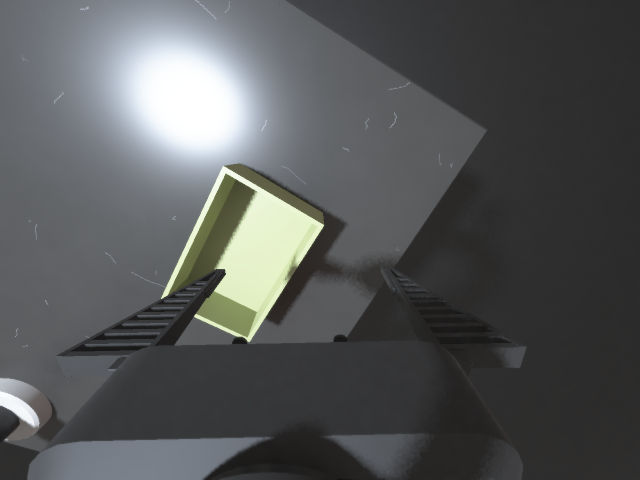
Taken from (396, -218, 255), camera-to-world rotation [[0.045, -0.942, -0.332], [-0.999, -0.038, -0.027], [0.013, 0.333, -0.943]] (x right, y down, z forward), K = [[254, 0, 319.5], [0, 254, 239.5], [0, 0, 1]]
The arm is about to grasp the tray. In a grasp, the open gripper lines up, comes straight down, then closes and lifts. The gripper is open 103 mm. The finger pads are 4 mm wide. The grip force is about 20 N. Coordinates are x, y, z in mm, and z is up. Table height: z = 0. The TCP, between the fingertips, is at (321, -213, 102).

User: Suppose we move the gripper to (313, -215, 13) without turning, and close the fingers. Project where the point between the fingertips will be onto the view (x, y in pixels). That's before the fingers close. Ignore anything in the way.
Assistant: (310, 237)

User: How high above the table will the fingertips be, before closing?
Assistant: 13 mm

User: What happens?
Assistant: It swings in the fingers, since they grip too far from its center of mass.

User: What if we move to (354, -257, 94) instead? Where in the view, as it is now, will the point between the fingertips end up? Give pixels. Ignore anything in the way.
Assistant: (373, 221)

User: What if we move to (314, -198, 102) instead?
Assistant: (281, 278)

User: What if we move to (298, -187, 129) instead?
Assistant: (257, 323)

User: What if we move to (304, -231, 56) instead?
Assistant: (327, 264)

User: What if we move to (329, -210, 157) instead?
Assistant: (292, 306)

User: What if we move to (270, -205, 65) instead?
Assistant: (295, 303)

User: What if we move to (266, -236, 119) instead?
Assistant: (335, 355)

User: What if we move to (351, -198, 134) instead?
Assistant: (272, 243)
